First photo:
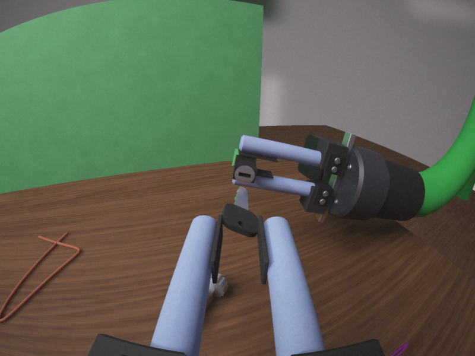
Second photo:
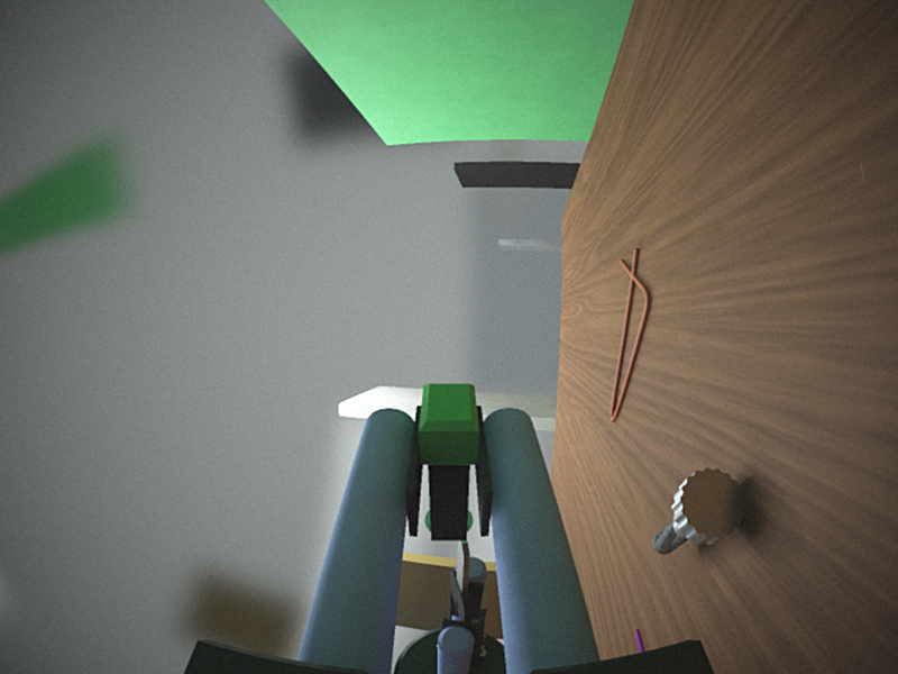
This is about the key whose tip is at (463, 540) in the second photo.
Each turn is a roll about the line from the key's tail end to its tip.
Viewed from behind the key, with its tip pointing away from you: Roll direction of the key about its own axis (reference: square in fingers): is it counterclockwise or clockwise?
clockwise
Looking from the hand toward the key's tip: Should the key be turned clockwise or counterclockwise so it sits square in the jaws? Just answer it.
counterclockwise
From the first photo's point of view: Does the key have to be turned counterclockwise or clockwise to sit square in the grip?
counterclockwise
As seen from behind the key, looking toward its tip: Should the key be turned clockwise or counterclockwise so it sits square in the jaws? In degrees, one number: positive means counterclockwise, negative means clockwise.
25
